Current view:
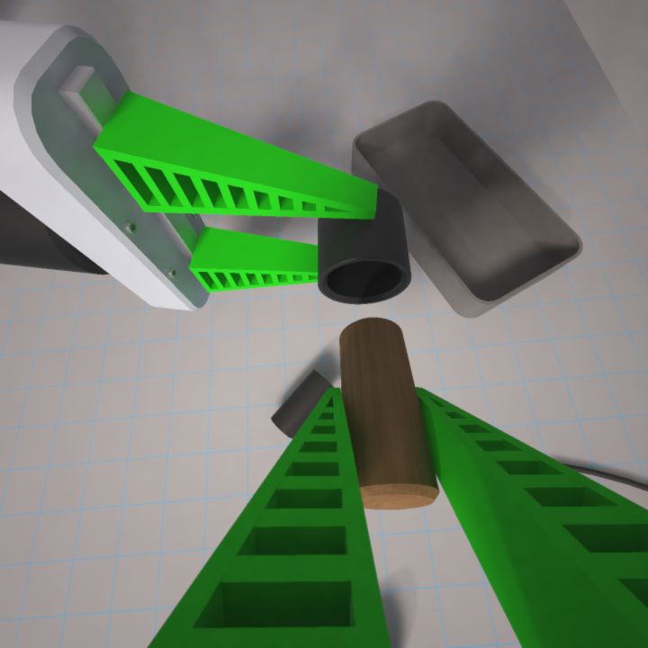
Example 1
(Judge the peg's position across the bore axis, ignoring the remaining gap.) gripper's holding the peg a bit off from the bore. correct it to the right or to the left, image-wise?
to the left
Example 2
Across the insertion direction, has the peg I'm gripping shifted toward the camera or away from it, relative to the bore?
It has shifted away from the camera.
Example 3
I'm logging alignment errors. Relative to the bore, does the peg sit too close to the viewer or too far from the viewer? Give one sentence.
It sits too far from the viewer.
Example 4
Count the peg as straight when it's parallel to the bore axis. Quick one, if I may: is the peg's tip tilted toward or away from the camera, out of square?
Away
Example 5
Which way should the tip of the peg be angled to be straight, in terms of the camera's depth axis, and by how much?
Toward the camera, 20°
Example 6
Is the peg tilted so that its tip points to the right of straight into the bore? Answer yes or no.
no
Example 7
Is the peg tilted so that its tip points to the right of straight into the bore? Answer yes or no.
no
